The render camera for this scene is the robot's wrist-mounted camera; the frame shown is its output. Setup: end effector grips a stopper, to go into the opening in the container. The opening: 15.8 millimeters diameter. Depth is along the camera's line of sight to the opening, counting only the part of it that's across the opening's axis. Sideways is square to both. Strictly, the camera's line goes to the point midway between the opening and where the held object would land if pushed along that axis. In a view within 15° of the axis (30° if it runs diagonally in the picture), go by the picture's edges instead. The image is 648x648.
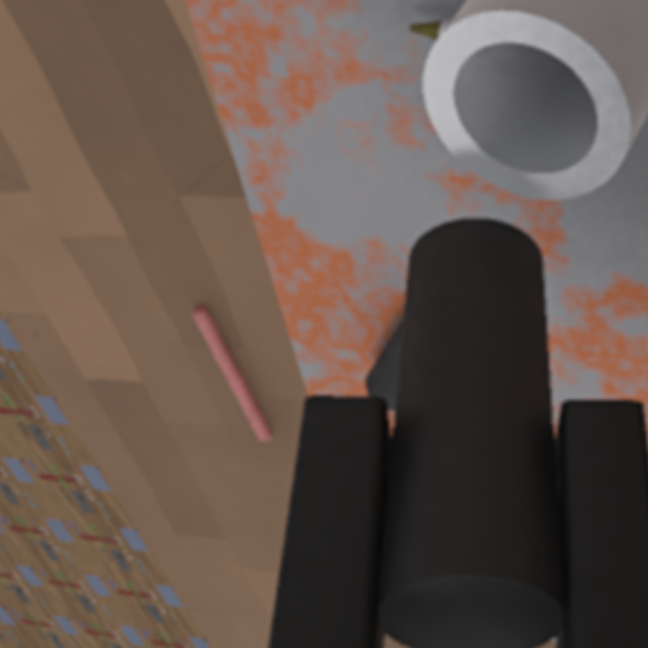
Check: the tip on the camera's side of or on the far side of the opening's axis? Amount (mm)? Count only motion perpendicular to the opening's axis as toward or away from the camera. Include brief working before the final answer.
Tip at (475, 264), opening at (524, 110)
Gap along the axis ≈ 9.7 mm
Pushed straight in, it lands at (508, 208)
Its miss has a component of 91.7 px away from the camera
Scale that way ≈ 7.04 px/mm
Offset = 91.7 / 7.04 = 13.0 mm
Final answer: Far side, 13.0 mm
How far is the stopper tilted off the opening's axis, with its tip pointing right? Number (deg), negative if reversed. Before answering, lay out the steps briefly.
Tip at (475, 264)
30 mm back along its center line: (472, 508)
If it were straight, that would be at (353, 472)
The difference has a component of 120.1 px right
At about 10.84 px/mm, that's 120.1 / 10.84 = 11.1 mm
Its back end leans asin(11.1 / 30) = 22° that way, so its tip points left
Final answer: -22
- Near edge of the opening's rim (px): (556, 56)
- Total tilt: 22°
